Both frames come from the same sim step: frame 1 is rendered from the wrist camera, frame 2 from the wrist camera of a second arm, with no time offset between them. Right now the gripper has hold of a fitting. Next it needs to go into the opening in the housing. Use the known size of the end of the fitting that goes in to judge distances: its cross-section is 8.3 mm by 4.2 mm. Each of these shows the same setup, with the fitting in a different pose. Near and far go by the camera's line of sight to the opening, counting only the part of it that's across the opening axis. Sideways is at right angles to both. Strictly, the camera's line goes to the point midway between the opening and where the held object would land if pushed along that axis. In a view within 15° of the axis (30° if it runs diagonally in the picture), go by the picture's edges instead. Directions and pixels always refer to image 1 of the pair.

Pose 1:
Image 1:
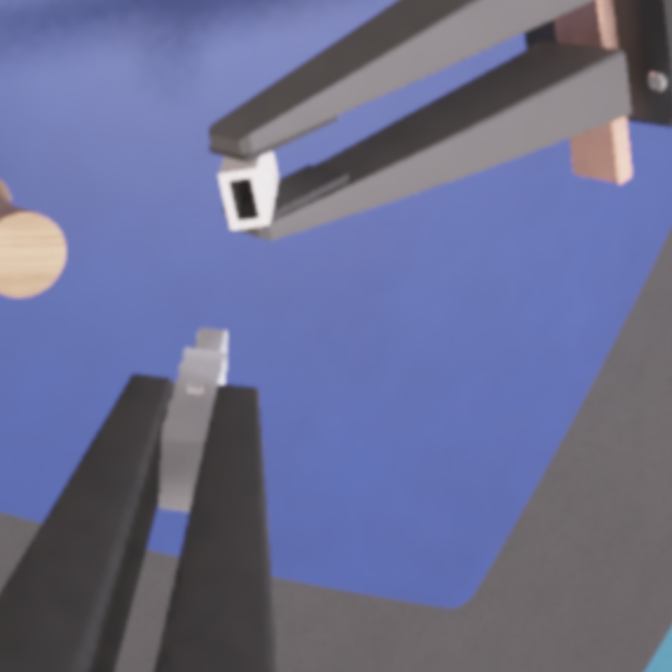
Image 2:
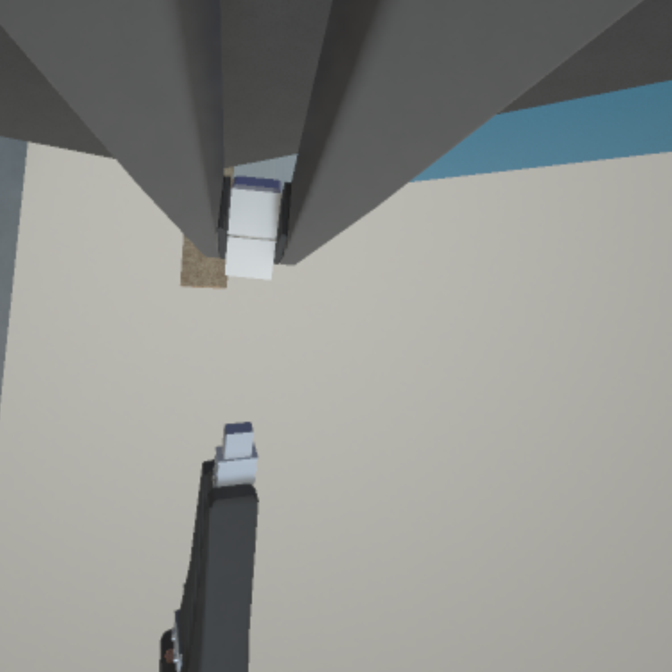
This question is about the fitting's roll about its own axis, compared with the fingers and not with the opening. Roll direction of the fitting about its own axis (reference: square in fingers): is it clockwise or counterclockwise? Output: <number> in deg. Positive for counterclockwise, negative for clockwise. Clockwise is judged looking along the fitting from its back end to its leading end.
0

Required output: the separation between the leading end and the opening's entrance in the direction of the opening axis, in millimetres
53 mm

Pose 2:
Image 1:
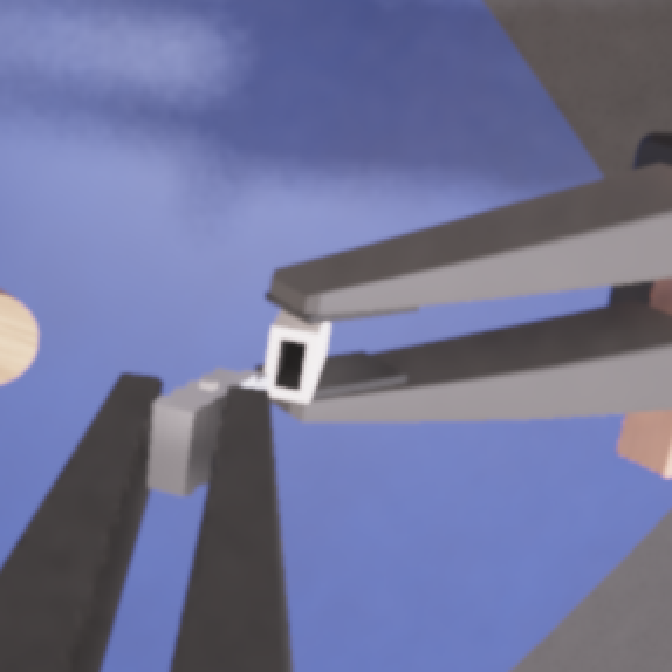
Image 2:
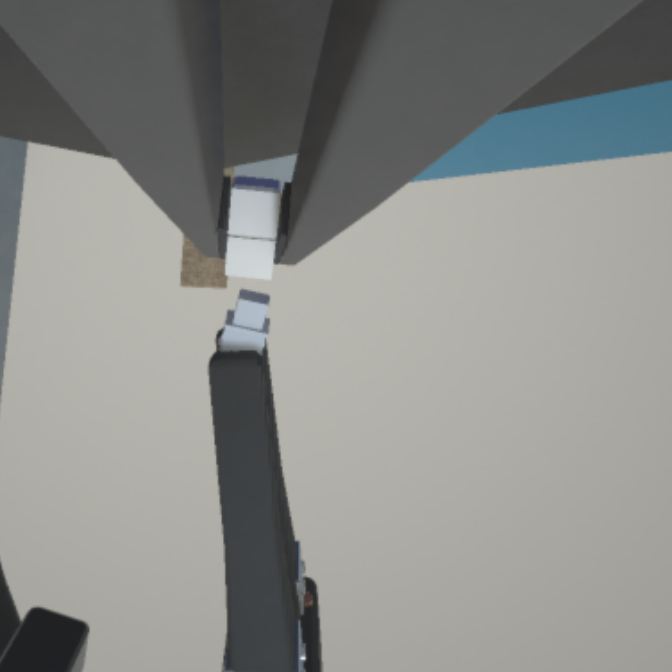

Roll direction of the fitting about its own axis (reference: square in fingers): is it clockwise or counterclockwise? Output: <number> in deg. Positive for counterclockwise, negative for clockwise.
-2

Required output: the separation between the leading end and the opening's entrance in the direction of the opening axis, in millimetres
10 mm
